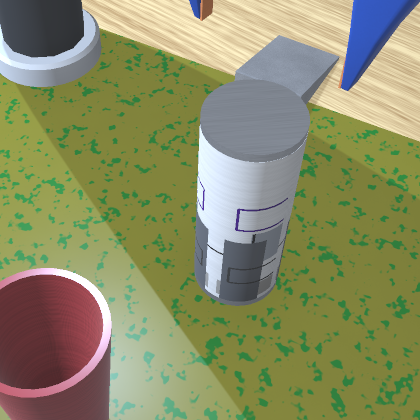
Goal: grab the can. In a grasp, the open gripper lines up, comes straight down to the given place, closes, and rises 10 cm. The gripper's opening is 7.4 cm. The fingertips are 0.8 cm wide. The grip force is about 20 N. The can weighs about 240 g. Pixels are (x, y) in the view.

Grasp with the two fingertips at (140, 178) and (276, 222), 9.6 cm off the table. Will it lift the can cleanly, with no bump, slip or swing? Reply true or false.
false
